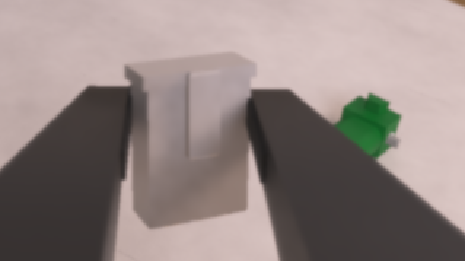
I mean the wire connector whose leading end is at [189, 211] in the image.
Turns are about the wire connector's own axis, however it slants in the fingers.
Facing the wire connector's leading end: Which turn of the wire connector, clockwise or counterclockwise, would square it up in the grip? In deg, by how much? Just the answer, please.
23 deg counterclockwise
